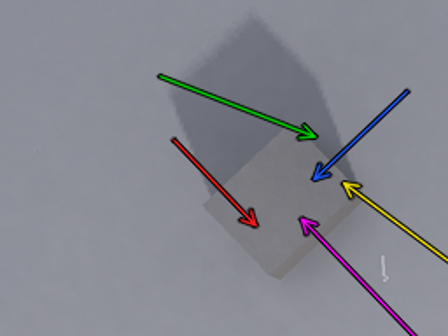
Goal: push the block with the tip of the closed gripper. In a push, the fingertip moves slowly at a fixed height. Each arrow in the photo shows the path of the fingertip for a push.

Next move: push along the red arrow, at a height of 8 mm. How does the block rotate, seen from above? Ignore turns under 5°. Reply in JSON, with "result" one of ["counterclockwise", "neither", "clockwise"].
{"result": "counterclockwise"}
